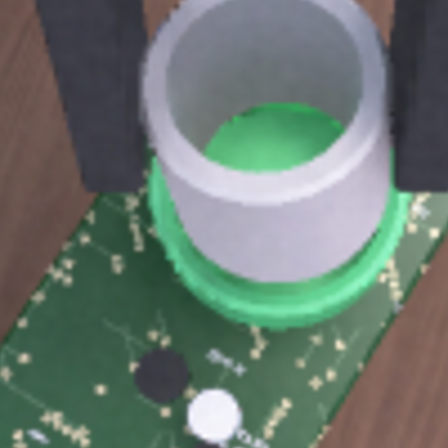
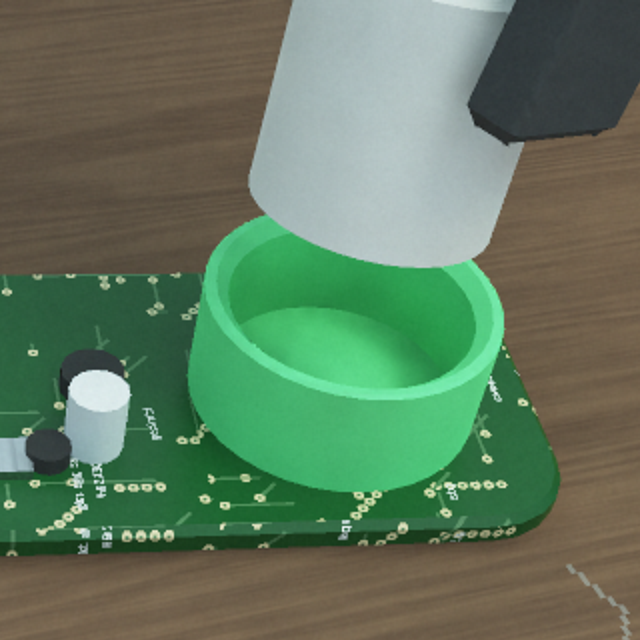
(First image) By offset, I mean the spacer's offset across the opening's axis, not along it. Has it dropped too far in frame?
Yes
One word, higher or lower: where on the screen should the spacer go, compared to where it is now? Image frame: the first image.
higher
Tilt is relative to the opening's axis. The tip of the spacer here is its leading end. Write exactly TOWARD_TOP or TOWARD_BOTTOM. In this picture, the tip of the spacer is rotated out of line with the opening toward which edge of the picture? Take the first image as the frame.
TOWARD_BOTTOM
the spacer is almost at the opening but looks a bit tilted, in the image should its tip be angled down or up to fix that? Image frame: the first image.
its tip should be angled up.
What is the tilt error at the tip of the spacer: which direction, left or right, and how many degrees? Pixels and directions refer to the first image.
Right, 4°
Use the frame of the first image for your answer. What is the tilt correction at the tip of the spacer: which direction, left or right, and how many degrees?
Left, 4°
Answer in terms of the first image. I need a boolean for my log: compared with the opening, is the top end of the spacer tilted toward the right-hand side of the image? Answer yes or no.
no
